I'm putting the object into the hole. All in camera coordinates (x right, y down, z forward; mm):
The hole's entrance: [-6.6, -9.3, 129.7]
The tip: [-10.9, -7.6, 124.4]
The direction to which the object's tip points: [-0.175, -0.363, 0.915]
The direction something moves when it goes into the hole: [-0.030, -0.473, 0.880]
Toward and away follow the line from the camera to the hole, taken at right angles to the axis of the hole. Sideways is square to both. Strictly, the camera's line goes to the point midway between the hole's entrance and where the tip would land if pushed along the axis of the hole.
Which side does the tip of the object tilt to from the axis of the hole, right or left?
Left
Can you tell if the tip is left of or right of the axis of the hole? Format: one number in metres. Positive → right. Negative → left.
-0.0045
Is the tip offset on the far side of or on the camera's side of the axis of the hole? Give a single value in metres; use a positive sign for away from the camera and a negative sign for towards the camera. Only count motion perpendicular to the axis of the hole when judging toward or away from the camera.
-0.0006
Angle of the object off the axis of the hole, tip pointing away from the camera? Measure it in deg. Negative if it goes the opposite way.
7.4
